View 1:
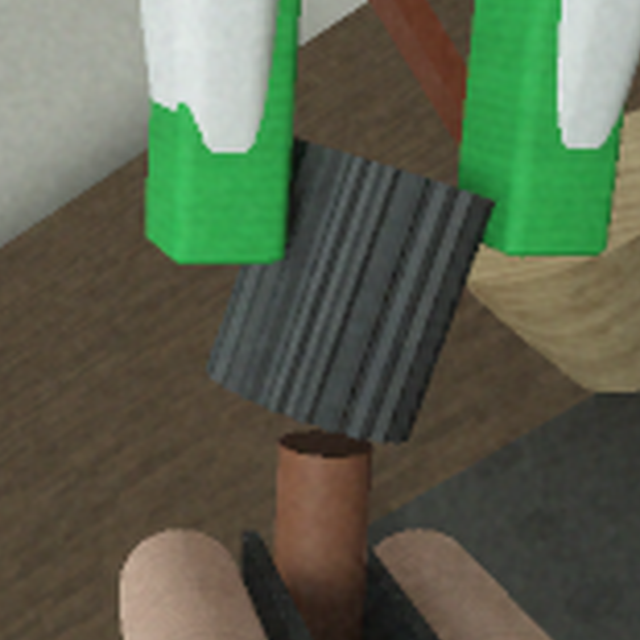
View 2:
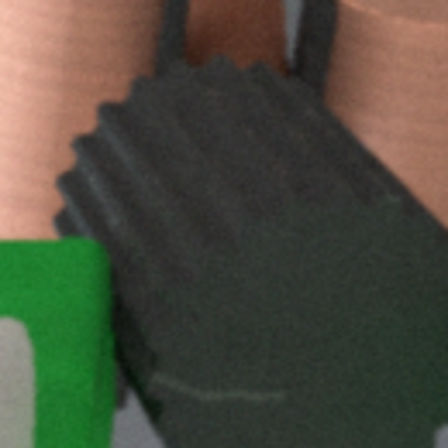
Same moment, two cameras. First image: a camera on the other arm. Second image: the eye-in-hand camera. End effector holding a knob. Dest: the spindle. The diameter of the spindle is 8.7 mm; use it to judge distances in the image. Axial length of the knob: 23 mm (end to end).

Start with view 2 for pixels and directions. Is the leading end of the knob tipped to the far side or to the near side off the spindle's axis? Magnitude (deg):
0°

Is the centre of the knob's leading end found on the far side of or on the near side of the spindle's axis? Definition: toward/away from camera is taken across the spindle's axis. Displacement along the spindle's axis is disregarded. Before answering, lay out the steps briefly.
View 2: leading end at (204, 200), spindle at (231, 195)
View 1: leading end at (305, 403), spindle at (325, 443)
Let g be the gap along the axis, d the offset away from view 2's camera, and s the offset to the right in view 2
s ≈ -1.7 mm
In view 2 it looks 0.3 mm out along the axis: 0.37 g + 0.93 d + 0.02 s = 0.3
In view 1 it looks 3.6 mm out along the axis: 0.96 g - 0.27 d + 0.1 s = 3.6
Solving: g = 3.6 mm, d = -1.1 mm
=> near side

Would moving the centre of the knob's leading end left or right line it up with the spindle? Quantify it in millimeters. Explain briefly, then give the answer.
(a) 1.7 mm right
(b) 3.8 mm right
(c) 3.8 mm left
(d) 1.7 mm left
Leading end at (204, 200), spindle at (231, 195)
Gap along the axis ≈ 3.6 mm
Pushed straight on, it lands at (205, 179)
Its miss has a component of 26.5 px left
Scale that way ≈ 15.17 px/mm
Offset = 26.5 / 15.17 = 1.7 mm
=> a

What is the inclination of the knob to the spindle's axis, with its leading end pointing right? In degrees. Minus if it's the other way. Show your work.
Leading end at (204, 200)
20 mm back along its center line: (303, 331)
If it were straight, that would be at (198, 334)
The difference has a component of 105.2 px right
At about 17.96 px/mm, that's 105.2 / 17.96 = 5.9 mm
Its tail end leans asin(5.9 / 20) = 17° that way, so its leading end points left
=> -17
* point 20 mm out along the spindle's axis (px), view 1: (335, 233)
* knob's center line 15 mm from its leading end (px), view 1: (358, 253)
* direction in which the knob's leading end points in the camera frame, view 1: [-0.30, 0.94, 0.16]
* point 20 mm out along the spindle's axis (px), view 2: (229, 324)
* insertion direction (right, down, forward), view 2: [-0.05, -0.35, 0.94]
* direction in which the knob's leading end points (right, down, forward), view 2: [-0.34, -0.35, 0.87]
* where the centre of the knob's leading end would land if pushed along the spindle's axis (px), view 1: (304, 440)
